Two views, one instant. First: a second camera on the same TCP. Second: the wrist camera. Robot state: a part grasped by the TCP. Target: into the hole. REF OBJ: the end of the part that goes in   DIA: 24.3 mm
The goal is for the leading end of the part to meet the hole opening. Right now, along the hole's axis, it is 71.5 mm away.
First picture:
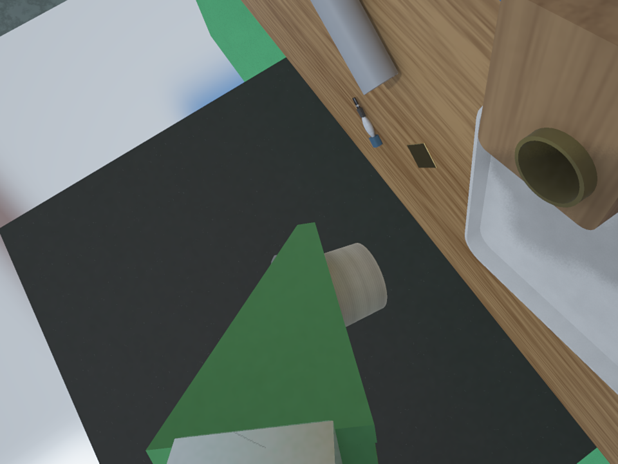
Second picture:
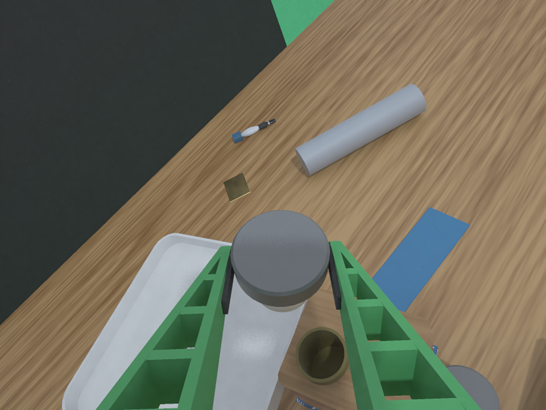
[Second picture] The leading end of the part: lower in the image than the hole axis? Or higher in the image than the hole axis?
Higher
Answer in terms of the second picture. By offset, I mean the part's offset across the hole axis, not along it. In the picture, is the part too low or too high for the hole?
It's too high in the picture.
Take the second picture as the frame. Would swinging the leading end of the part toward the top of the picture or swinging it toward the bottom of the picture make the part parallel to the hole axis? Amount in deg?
2 degrees down
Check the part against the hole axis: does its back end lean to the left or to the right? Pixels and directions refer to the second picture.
Right
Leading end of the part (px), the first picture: (368, 275)
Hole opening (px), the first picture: (546, 172)
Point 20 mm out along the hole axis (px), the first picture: (501, 203)
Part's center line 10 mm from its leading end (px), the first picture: (341, 286)
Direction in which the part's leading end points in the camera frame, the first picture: [0.90, -0.32, 0.29]
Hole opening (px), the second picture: (320, 353)
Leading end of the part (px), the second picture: (282, 284)
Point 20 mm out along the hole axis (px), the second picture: (310, 340)
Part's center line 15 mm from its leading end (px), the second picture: (281, 266)
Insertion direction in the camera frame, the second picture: [0.33, 0.61, 0.72]
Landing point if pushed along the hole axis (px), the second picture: (325, 344)
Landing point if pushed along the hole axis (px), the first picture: (535, 161)
